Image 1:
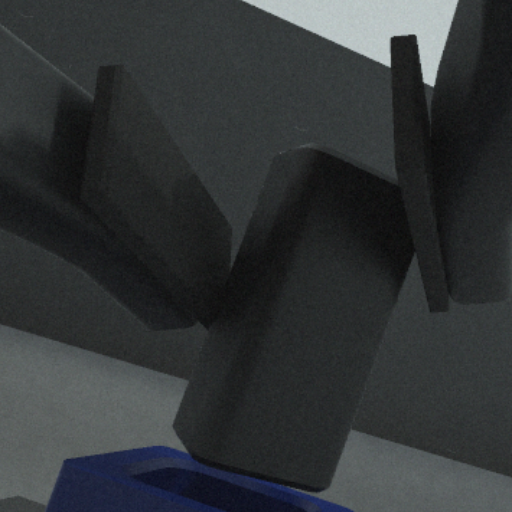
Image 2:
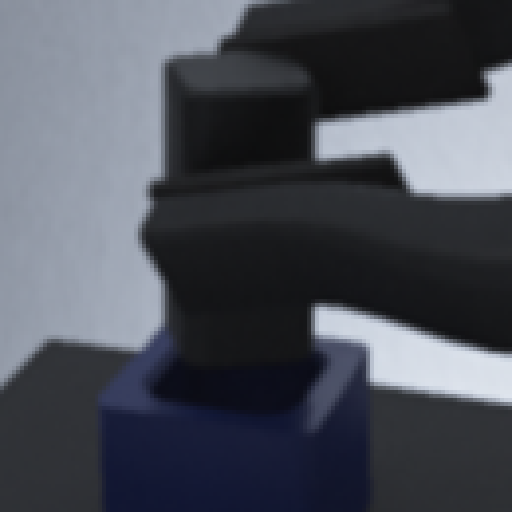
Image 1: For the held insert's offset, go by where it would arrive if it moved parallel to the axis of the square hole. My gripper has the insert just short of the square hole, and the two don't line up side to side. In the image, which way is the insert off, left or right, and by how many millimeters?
Right, 1.0 mm
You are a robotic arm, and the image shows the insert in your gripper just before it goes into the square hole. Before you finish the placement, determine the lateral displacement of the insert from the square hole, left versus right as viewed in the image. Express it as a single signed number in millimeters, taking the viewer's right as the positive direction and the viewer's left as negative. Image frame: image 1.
+1.0 mm
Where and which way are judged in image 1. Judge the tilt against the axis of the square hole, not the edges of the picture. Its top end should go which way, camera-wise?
Away from the camera.
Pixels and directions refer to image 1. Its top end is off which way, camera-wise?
Toward the camera.
